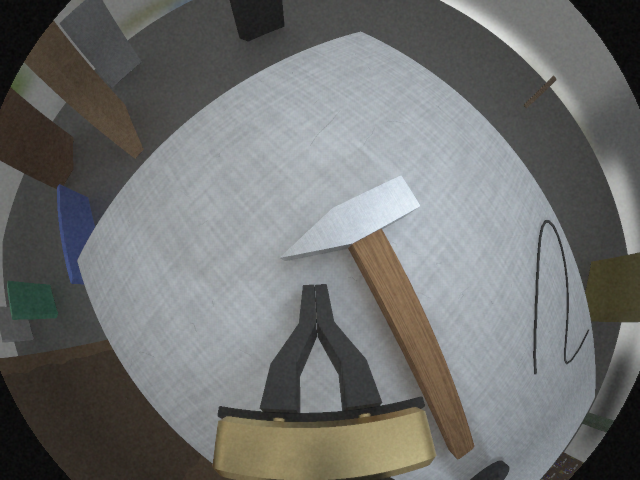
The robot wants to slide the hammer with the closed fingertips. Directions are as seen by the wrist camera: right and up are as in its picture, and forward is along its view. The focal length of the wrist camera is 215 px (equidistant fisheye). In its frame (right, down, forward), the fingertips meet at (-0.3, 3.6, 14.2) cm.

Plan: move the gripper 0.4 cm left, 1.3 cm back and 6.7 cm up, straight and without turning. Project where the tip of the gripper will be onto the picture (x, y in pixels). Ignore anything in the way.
(307, 189)

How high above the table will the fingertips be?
3.1 cm

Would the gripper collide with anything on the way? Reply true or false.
true

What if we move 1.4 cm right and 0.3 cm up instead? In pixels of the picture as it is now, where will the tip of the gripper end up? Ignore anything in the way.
(336, 288)
